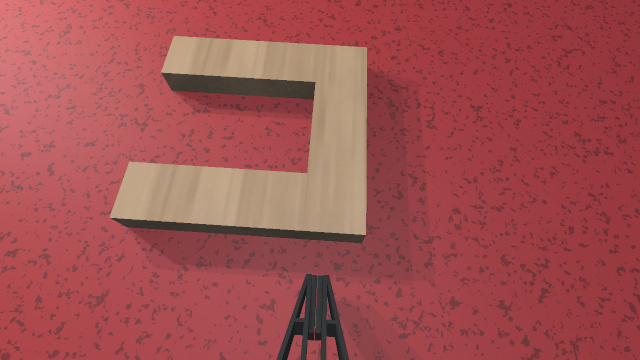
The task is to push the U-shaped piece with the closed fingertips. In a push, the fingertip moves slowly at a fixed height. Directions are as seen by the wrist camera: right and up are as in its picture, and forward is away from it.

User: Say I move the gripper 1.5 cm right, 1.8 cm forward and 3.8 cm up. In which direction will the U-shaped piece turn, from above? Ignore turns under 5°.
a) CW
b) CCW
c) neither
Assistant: b

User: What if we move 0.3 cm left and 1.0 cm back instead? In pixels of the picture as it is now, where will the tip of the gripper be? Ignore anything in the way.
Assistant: (307, 288)
